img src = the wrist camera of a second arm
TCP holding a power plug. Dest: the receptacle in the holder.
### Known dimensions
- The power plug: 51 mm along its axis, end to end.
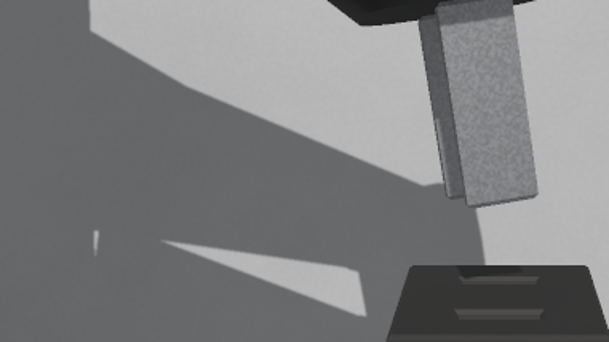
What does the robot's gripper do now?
Swing the power plug's rear end 8° right and 5° to the near side, pivoting on its tip. Roll it 11° clockwise, as seen from its rear end. Move the power plug 1 mm right and 2 mm to the near side. Then push it straight in.
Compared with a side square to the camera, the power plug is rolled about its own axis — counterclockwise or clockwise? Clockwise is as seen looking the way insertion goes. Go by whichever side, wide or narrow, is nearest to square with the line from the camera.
Counterclockwise
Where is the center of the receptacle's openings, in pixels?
[499, 296]
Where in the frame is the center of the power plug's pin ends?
[489, 198]
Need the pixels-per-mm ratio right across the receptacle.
10.7
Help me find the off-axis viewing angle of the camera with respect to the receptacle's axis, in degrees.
76°
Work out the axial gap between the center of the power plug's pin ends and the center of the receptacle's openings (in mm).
9 mm
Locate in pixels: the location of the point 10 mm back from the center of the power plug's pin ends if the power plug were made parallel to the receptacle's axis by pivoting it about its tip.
[489, 85]
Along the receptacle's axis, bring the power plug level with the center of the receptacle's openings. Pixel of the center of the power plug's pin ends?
[490, 290]
